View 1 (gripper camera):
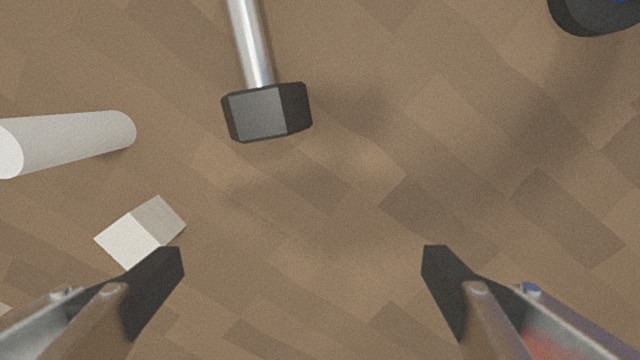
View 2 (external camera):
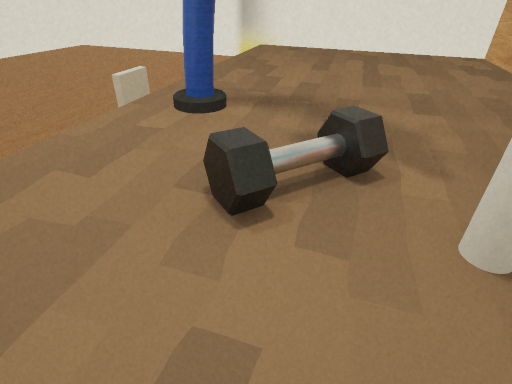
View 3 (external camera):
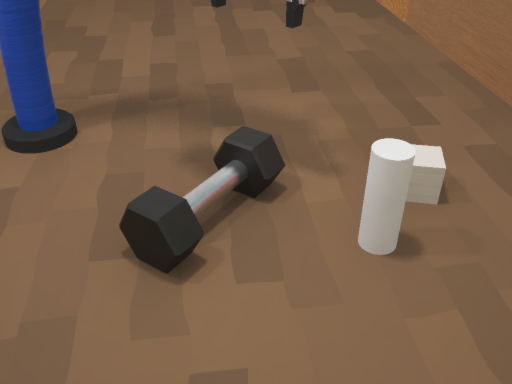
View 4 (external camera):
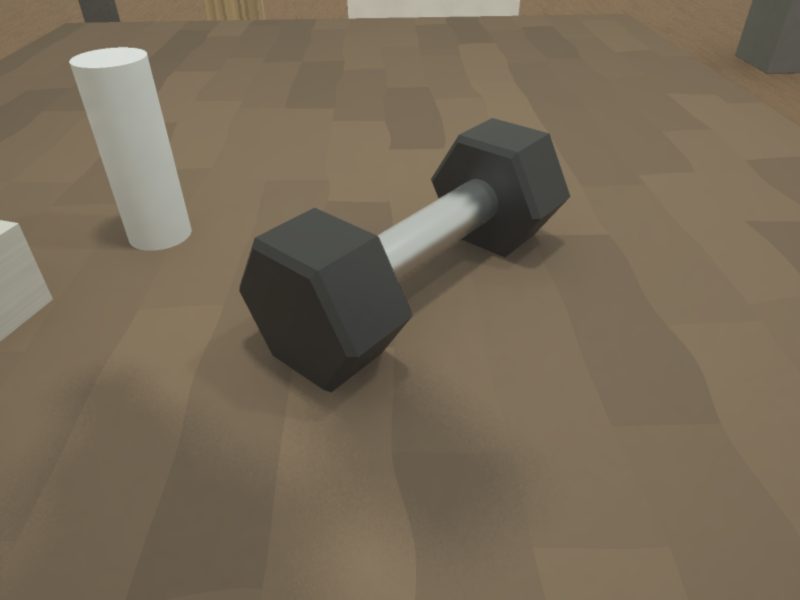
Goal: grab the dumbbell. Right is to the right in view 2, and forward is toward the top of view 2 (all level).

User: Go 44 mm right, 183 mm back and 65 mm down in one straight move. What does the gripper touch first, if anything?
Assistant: Nothing
